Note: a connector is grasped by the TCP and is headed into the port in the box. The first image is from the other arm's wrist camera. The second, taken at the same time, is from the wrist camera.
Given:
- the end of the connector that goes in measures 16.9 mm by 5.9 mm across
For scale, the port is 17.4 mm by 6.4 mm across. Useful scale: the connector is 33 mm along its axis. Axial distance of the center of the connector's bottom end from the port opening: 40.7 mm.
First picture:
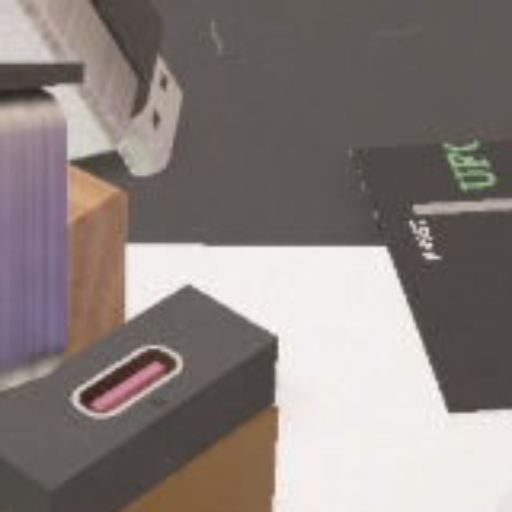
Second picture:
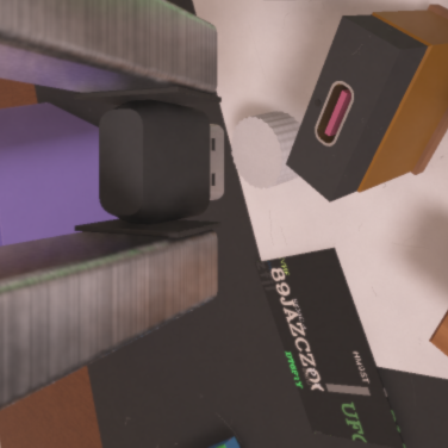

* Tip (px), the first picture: [157, 132]
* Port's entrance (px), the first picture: [128, 380]
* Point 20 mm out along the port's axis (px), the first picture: [129, 270]
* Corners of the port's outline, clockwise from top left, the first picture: [70, 398], [153, 344], [184, 364], [101, 419]
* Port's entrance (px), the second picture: [333, 114]
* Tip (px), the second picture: [212, 162]
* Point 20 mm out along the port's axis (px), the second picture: [282, 126]
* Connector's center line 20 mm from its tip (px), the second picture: [164, 162]
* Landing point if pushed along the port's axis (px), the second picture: [327, 131]
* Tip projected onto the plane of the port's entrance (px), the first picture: [153, 363]
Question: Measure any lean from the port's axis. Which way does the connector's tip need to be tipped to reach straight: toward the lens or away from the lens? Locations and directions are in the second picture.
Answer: Toward the lens, by 26°.
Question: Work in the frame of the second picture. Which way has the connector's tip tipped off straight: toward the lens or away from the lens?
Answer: Away from the lens, by 26°.
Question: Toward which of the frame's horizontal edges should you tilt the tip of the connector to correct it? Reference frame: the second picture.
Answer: Toward the top edge
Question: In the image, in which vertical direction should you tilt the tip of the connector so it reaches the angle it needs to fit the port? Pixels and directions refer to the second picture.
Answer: Up
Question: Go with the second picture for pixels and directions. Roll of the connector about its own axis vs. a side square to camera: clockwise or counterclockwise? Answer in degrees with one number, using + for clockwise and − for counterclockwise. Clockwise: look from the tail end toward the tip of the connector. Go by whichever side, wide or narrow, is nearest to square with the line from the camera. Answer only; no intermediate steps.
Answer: 0
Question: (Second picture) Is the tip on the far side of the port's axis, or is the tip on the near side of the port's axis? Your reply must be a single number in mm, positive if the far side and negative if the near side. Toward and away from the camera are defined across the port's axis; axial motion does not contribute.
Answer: 3.6
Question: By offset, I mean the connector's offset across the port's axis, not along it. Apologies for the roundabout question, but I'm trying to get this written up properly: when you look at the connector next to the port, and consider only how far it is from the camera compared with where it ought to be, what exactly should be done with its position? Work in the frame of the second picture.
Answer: Move it closer to the camera
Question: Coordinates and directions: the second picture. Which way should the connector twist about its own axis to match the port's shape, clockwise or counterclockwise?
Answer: Clockwise
